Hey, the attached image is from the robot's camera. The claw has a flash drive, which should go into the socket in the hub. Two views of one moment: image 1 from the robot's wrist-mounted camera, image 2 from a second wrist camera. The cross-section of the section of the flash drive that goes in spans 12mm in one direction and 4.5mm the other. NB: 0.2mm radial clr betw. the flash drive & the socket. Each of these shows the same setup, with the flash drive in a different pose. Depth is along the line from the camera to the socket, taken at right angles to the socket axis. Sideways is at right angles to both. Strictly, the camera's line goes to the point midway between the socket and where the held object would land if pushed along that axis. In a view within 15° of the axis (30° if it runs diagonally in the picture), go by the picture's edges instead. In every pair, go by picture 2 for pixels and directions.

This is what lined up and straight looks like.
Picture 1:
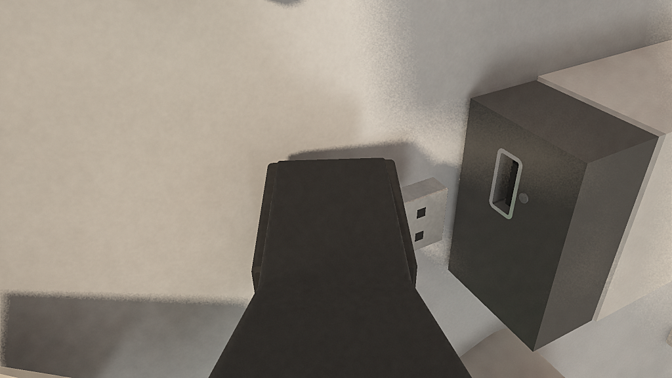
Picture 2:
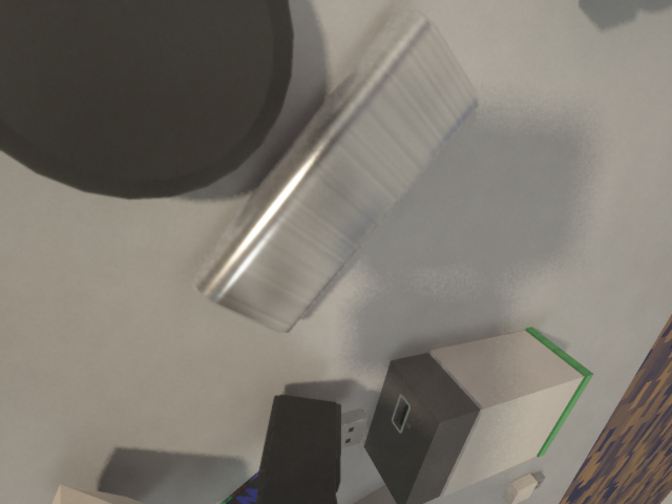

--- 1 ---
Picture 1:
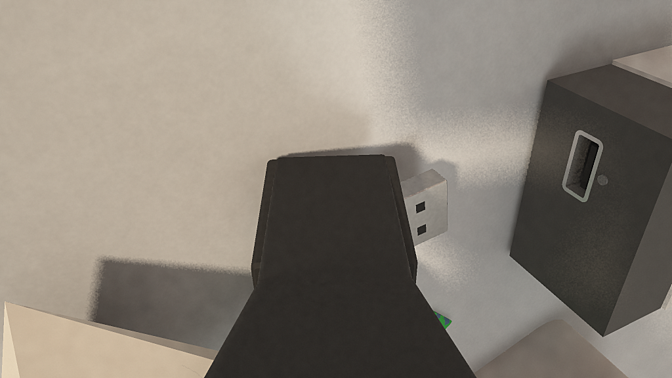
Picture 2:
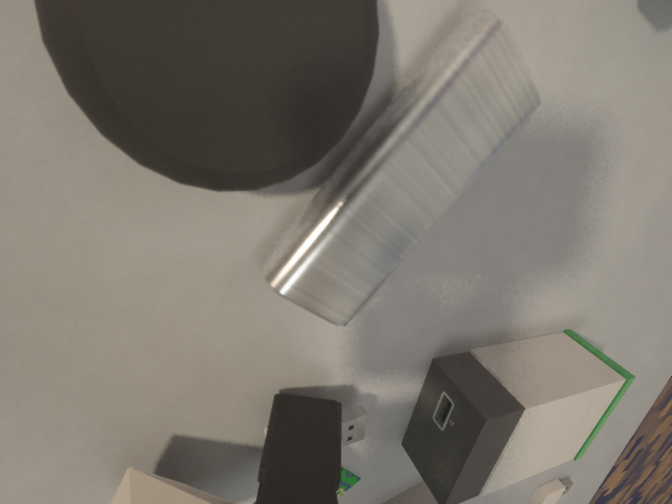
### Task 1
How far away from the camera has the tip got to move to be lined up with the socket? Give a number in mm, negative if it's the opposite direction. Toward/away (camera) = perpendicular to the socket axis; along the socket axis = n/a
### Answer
-2.3
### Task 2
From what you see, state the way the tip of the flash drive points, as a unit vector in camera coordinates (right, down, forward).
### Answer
[0.91, -0.15, 0.38]

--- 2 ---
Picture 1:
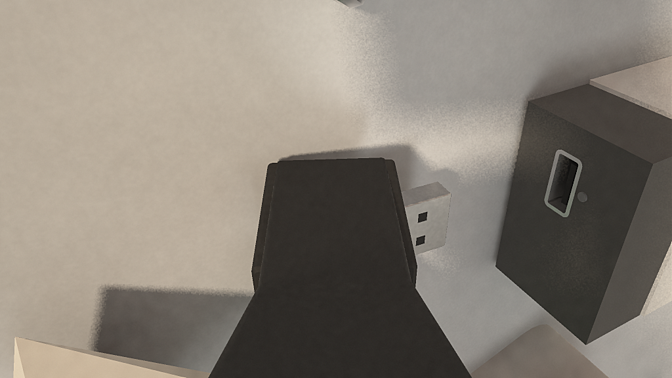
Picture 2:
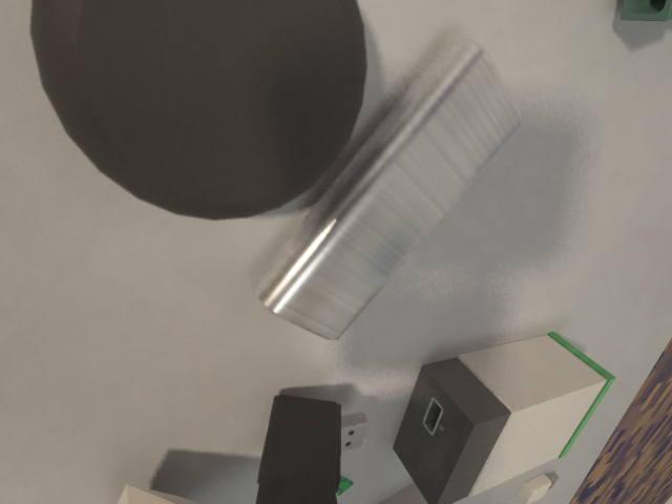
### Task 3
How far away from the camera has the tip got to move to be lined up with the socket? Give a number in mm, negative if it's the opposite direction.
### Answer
1.4
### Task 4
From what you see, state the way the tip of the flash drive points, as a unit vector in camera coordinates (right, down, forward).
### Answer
[0.91, -0.02, 0.42]

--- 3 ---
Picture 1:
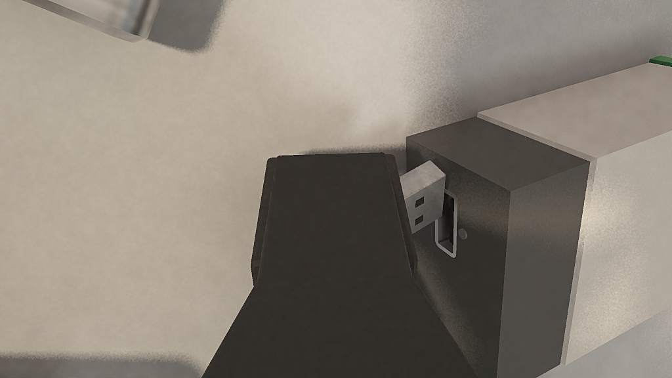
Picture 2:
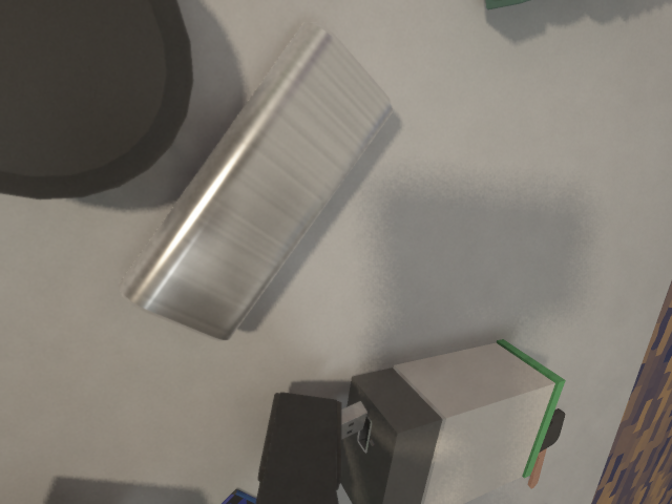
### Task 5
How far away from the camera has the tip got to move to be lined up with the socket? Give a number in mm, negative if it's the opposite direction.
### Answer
6.3
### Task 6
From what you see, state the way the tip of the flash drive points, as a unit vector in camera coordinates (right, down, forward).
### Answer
[0.88, -0.25, 0.40]

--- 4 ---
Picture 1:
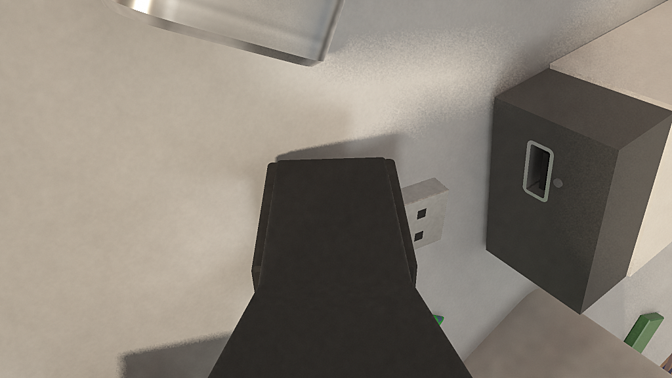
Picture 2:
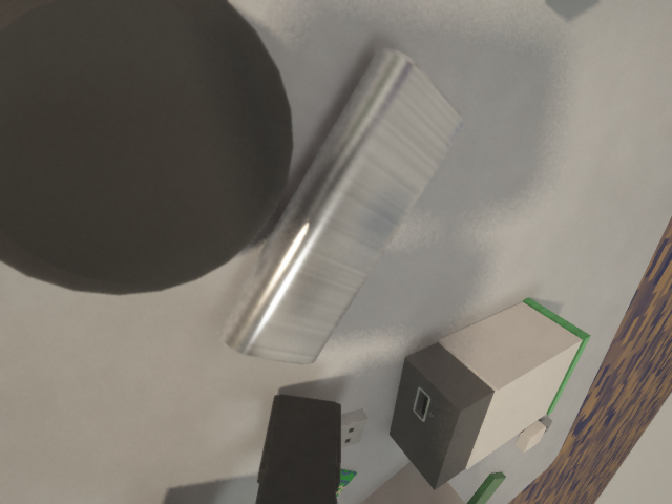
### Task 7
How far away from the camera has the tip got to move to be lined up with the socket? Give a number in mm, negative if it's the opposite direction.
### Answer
6.1
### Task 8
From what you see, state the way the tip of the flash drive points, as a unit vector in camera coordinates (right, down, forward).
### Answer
[0.88, -0.05, 0.48]

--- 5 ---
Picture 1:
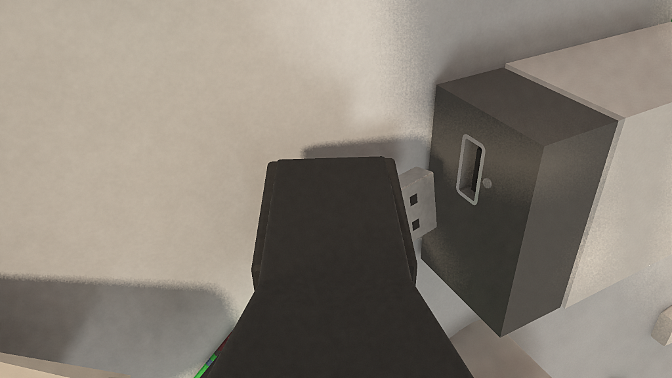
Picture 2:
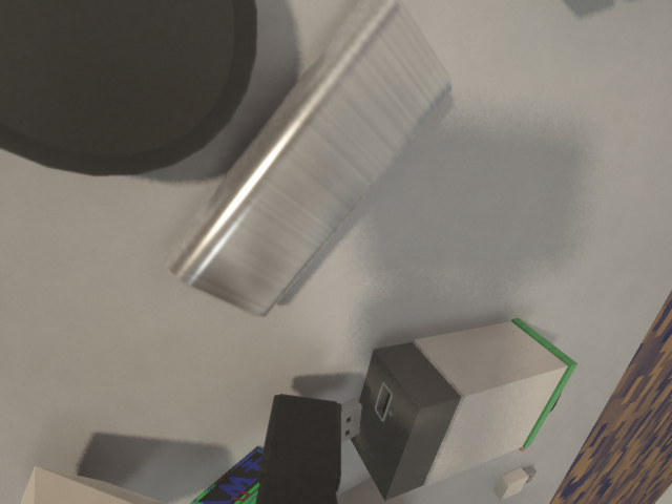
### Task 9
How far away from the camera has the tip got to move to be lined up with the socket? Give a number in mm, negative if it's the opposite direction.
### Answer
-1.0
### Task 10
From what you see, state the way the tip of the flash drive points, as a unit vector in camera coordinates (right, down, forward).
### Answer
[0.78, -0.16, 0.61]
